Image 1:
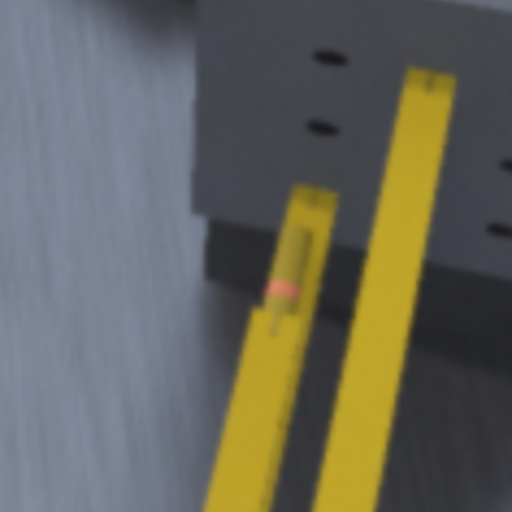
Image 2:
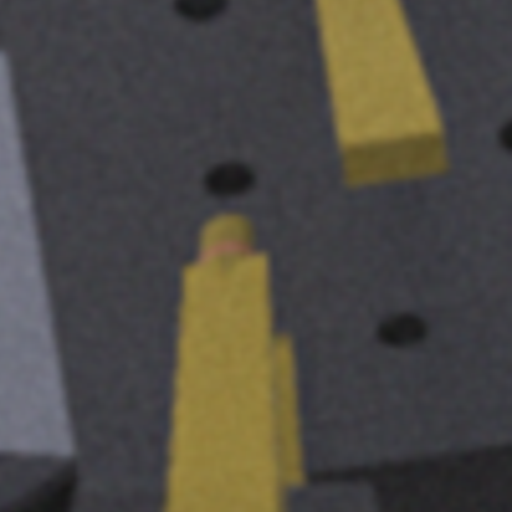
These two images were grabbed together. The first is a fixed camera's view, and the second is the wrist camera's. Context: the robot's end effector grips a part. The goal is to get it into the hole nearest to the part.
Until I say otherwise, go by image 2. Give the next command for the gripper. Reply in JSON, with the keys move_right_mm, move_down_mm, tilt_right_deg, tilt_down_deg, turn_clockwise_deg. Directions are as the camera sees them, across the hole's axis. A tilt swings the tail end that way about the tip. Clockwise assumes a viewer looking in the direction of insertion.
{"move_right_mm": 0.1, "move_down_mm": -0.1, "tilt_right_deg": 0, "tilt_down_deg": 0, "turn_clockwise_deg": 0}
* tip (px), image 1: (298, 230)
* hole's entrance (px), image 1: (322, 128)
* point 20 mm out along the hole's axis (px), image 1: (289, 273)
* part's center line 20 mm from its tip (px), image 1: (262, 384)
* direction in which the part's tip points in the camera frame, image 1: [0.22, -0.78, 0.59]
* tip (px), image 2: (228, 230)
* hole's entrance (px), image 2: (229, 180)
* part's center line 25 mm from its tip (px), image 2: (227, 335)
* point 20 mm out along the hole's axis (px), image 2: (229, 251)
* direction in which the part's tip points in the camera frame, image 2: [0.00, -0.18, 0.98]
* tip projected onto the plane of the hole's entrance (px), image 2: (228, 181)
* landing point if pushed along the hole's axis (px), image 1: (321, 129)
